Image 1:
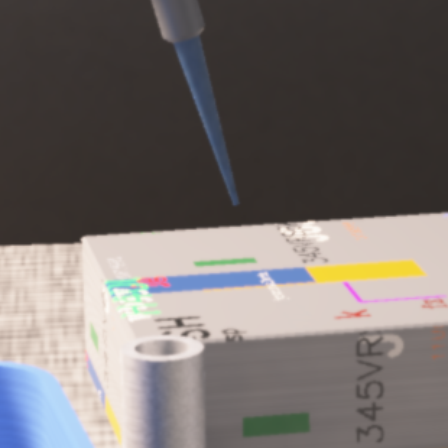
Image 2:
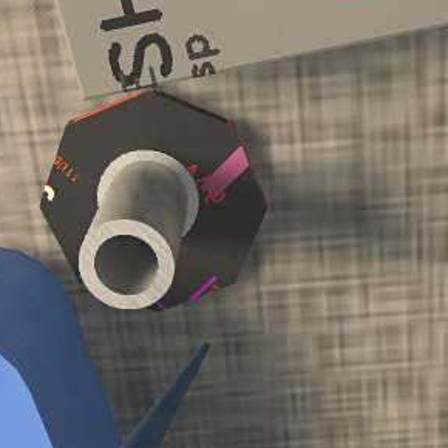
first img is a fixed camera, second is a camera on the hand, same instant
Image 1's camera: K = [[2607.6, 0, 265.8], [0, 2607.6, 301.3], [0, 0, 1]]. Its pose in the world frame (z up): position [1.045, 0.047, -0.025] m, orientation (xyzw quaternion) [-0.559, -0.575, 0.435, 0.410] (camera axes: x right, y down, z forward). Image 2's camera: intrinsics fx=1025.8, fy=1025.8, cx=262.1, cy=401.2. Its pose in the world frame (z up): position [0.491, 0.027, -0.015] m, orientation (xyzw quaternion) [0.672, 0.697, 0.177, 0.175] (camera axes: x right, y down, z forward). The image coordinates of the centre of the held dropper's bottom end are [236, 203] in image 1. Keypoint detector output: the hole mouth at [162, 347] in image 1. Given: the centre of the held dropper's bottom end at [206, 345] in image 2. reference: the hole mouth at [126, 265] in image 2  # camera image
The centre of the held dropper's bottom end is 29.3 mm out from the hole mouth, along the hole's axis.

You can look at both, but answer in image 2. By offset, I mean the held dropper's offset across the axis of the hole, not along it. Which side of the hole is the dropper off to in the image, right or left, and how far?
Right, 15 mm
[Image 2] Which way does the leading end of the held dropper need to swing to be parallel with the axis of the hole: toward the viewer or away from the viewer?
away
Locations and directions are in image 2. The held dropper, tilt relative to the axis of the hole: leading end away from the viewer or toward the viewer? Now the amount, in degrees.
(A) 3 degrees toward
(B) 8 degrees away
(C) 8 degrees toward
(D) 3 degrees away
C
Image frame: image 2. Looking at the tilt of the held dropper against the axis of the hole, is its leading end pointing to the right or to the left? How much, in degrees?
14 degrees right
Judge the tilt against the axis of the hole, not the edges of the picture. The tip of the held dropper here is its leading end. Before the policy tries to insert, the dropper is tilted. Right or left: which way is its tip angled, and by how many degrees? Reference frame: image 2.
Right, 14 degrees
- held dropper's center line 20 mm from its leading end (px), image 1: [207, 108]
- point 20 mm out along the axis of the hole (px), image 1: [159, 250]
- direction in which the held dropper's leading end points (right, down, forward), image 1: [0.27, 0.90, 0.34]
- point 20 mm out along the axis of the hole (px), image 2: [110, 312]
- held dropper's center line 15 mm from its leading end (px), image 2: [172, 399]
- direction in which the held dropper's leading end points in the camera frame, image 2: [0.26, -0.52, 0.81]
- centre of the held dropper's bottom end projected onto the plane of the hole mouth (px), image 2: [215, 271]
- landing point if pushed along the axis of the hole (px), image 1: [239, 348]
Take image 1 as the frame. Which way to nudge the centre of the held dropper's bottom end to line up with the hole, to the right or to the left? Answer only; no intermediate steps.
left
